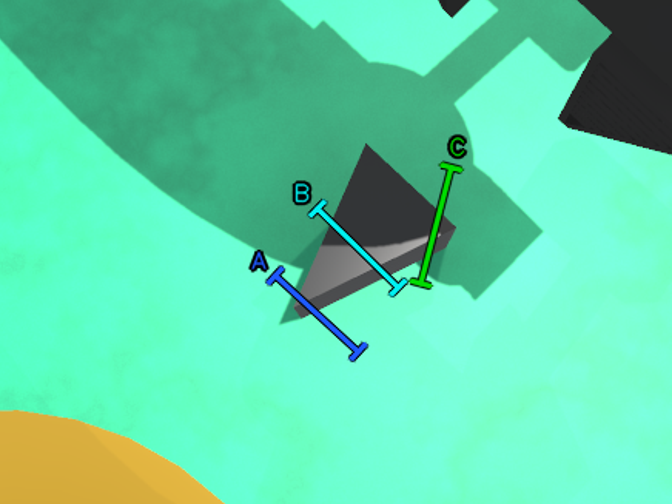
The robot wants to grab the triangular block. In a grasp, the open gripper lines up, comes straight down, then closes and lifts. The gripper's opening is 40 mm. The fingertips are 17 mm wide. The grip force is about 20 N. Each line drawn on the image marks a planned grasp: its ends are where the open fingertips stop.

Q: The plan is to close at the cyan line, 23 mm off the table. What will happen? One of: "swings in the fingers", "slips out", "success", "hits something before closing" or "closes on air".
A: success
